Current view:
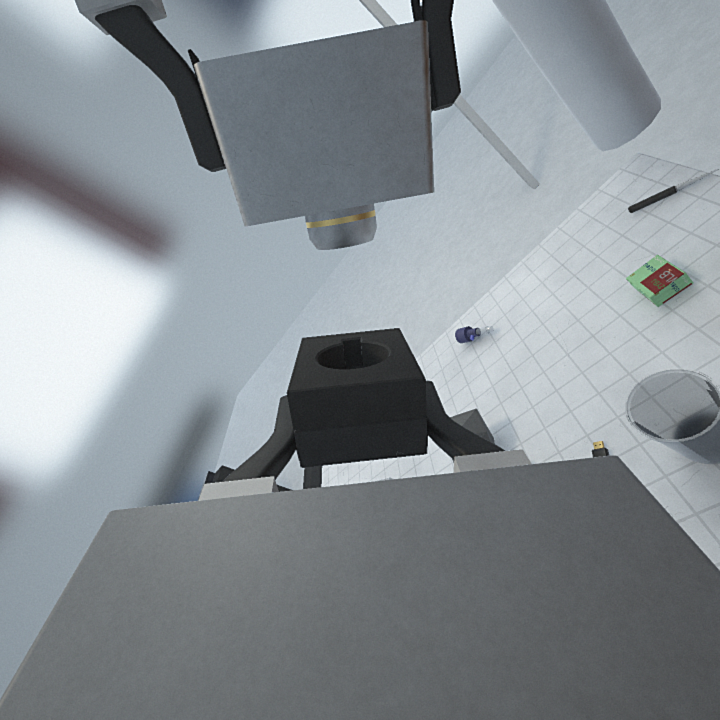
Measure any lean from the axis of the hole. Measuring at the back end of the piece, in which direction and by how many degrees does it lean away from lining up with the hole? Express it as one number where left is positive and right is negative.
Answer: +4.3°

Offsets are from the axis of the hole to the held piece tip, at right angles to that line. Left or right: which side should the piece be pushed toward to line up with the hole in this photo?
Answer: left

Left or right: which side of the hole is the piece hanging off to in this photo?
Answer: right

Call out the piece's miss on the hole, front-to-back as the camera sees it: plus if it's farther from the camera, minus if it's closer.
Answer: +17 mm

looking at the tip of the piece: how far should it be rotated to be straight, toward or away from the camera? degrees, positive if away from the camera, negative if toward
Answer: -2.0°
